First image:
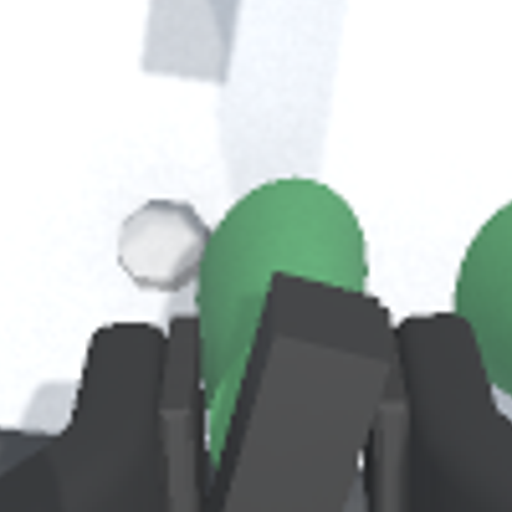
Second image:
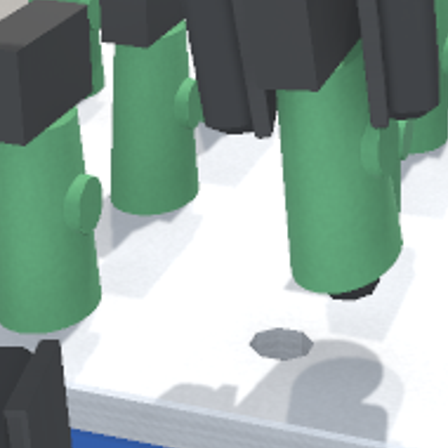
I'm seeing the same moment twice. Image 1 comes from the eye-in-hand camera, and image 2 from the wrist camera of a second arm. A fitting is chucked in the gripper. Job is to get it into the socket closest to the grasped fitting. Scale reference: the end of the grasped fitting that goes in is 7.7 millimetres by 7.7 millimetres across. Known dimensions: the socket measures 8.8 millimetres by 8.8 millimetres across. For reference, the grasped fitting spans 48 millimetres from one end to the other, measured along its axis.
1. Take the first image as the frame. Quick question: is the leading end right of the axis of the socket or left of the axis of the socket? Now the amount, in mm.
Right, 9.6 mm
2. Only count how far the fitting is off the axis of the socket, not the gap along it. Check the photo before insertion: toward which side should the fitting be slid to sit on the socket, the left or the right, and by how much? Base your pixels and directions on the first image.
The left, 9.6 mm
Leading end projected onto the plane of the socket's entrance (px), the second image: (347, 349)
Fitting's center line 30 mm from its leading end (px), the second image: (325, 87)
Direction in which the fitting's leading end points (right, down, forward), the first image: [0.01, -0.40, 0.91]
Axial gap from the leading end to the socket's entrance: 10.4 mm
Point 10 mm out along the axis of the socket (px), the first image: (175, 269)
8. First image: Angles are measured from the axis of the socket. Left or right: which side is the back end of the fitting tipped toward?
Left
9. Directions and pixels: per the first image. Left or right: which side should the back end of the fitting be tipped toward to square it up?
Right
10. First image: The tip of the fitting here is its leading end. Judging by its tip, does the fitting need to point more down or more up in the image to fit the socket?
down
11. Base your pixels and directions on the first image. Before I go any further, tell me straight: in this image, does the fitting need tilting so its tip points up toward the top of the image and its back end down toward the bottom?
No
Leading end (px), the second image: (351, 285)
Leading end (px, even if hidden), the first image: (280, 265)
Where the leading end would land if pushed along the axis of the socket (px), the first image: (262, 241)
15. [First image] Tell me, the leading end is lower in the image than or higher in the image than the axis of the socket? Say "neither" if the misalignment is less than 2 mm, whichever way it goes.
neither
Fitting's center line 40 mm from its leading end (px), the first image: (286, 448)
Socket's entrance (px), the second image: (281, 343)
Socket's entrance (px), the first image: (164, 246)
